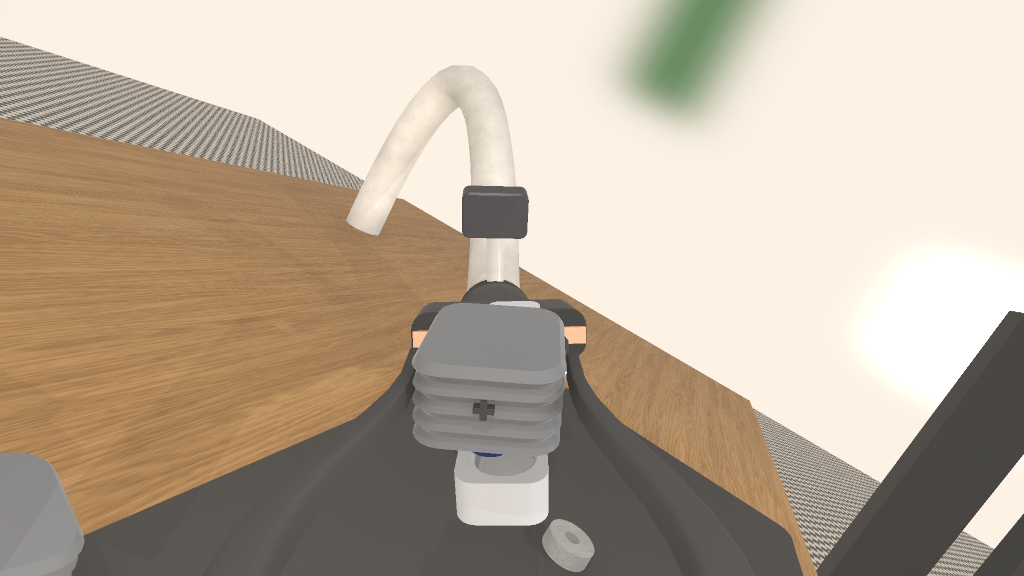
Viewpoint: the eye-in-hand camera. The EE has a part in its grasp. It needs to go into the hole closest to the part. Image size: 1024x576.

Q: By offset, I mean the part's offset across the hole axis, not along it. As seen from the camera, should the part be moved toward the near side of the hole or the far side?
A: far
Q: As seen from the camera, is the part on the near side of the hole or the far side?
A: near
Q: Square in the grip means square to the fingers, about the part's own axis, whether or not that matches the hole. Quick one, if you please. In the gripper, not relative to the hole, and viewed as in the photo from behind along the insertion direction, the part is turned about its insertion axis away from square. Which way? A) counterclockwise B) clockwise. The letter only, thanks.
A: B
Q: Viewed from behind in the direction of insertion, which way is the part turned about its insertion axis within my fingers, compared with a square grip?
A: Clockwise
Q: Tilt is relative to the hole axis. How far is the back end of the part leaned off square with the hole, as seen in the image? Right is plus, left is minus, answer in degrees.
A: 4°
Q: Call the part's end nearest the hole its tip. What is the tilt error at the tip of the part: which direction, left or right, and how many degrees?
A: Left, 4°
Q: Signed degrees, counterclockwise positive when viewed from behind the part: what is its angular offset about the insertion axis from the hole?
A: -2
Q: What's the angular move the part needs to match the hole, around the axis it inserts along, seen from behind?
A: 2 degrees counterclockwise
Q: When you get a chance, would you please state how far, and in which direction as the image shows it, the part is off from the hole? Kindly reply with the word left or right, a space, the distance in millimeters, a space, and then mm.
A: left 4.7 mm
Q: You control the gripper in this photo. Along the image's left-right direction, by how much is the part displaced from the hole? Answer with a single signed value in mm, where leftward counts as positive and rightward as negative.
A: +4.7 mm
